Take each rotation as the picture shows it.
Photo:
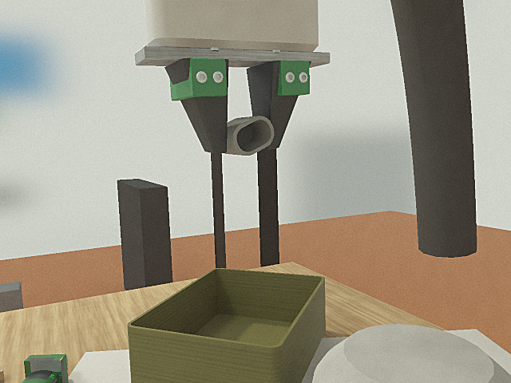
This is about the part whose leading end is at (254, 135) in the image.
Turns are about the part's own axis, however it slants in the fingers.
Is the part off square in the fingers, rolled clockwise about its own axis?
no

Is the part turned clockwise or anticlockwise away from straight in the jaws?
anticlockwise
